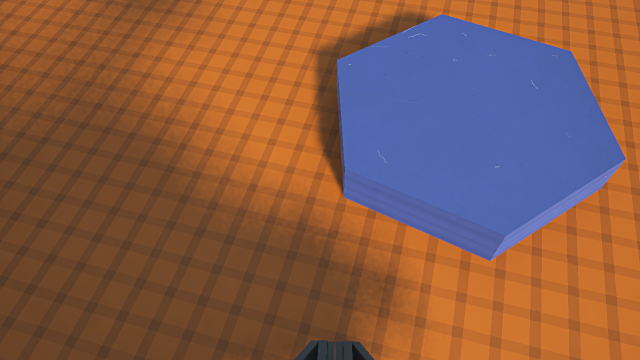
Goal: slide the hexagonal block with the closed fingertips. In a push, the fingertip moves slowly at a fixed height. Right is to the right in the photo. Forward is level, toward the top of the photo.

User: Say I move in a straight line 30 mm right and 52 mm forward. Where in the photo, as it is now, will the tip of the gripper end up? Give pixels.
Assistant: (437, 160)

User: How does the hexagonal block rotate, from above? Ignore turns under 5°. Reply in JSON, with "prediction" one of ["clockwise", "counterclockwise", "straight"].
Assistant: {"prediction": "straight"}
